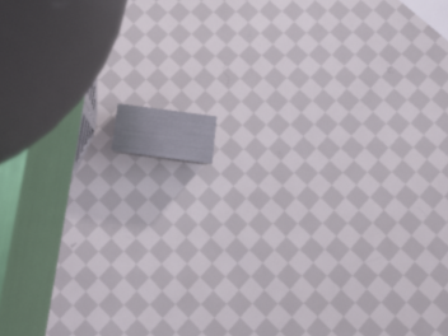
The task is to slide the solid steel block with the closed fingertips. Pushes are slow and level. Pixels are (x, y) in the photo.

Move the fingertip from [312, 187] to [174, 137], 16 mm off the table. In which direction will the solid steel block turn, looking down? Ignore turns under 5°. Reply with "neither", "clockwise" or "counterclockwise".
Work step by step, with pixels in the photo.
In the photo, it goes mostly left.
The center of mass is at [162, 135].
The push's line passes through the center of mass.
Pushing left, through the center of mass, slides it with almost no turn.
Answer: neither
